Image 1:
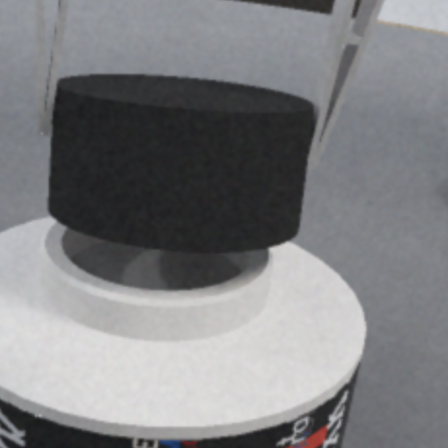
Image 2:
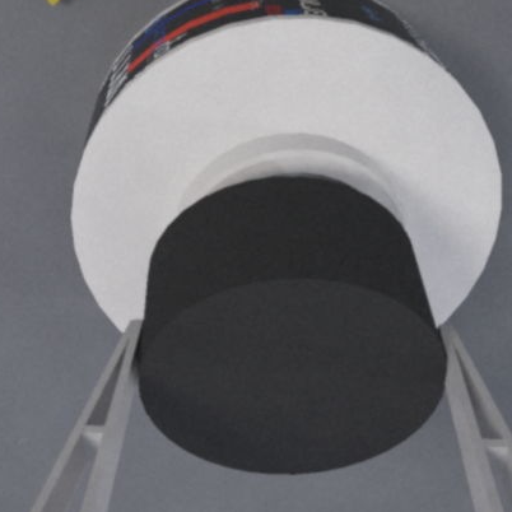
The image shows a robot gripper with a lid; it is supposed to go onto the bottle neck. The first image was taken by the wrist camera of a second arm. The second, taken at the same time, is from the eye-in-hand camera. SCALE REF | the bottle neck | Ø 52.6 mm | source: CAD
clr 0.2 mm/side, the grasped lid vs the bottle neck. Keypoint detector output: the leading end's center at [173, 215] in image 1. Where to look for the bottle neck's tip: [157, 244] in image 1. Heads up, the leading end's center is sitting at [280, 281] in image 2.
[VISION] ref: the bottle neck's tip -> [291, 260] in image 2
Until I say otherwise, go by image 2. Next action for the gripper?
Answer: Swing the lid's tail end 4° right and 9° toward the camera, pivoting on its leading end. Move the lid 3.2 mm right. Then guide it straight on.
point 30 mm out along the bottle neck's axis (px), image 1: [166, 117]
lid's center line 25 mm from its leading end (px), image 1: [183, 103]
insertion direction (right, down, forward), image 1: [-0.04, 0.86, 0.51]
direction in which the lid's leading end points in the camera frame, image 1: [-0.07, 0.93, 0.36]
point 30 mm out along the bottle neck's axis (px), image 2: [310, 350]
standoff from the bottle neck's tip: 7.0 mm
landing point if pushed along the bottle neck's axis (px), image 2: [277, 263]
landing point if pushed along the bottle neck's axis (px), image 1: [171, 243]

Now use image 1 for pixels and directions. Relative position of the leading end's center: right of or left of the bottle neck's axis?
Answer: right

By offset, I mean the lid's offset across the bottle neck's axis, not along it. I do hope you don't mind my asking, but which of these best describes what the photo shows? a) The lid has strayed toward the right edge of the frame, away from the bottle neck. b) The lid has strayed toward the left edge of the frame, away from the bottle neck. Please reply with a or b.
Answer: a

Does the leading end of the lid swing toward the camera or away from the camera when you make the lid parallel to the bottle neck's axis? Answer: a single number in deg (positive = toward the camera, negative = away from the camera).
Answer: -10

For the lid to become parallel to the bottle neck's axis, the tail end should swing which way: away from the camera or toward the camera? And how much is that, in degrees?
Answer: toward, 10°
